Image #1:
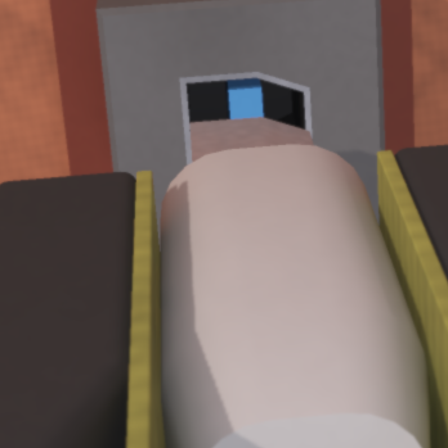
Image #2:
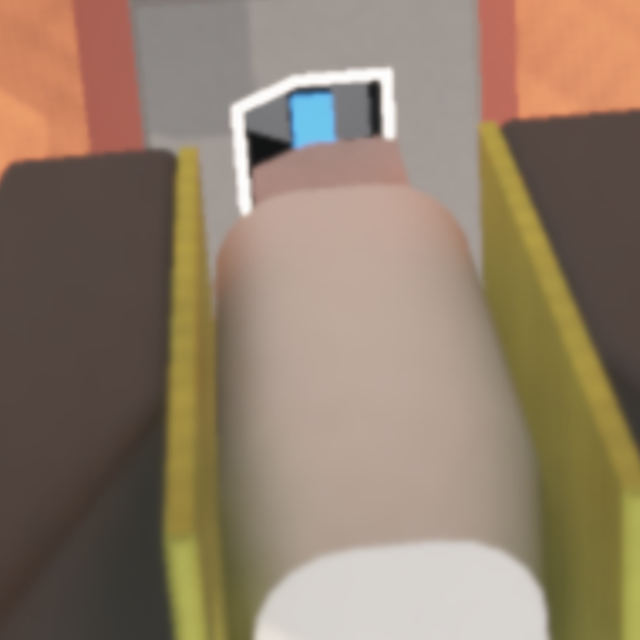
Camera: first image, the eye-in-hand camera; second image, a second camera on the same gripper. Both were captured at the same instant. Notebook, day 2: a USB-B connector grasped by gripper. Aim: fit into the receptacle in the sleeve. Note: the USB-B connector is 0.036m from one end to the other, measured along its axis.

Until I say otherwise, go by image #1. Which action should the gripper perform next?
It's lined up and straight, so push it straight in.
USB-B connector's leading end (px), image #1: [253, 176]
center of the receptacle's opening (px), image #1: [248, 137]
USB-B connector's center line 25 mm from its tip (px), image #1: [289, 389]
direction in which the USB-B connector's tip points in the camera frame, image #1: [-0.09, -0.35, 0.93]
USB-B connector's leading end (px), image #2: [327, 212]
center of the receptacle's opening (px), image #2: [316, 155]
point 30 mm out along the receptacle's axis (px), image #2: [366, 460]
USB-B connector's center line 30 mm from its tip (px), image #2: [386, 577]
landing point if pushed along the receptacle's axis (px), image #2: [318, 157]
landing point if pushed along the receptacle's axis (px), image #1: [246, 135]
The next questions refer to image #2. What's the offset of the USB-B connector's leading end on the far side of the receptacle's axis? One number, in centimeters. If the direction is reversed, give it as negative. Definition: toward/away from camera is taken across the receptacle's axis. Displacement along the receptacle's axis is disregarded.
0.02
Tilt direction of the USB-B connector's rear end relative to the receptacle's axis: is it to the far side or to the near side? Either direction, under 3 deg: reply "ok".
ok
